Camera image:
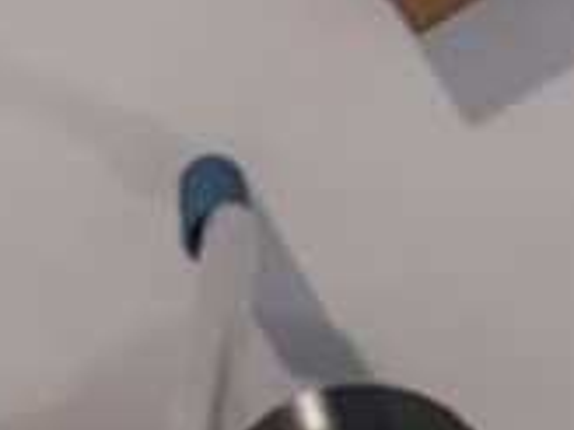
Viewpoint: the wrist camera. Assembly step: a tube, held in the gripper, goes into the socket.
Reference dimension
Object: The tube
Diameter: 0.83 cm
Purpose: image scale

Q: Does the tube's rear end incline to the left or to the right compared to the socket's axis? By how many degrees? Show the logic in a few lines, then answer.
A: Tip at [231, 229]
50 mm back along its center line: [212, 372]
If it were straight, that would be at [251, 396]
The difference has a component of 35.7 px to the left
At about 8.0 px/mm, that's 35.7 / 8.0 = 4.5 mm
Its rear end leans asin(4.5 / 50) = 5° that way, so its tip points to the right
Answer: left, 5 degrees

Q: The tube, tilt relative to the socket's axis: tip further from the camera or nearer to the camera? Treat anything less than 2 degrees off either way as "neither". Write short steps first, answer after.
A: If it were straight, the tube would be seen about 25° from end-on
It's seen about 21° from end-on
Its rear end leans 25 - 21 = 4° nearer to the camera, so its tip points further from the camera
Answer: further

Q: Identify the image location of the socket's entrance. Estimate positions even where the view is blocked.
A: [217, 237]

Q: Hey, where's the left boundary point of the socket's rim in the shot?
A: [189, 240]

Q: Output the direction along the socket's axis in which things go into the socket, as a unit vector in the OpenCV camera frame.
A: [-0.07, -0.40, 0.92]

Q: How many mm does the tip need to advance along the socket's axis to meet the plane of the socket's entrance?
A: 0.6 mm

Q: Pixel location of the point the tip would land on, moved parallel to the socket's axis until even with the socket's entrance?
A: [231, 227]

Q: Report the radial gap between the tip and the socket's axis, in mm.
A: 2.7 mm
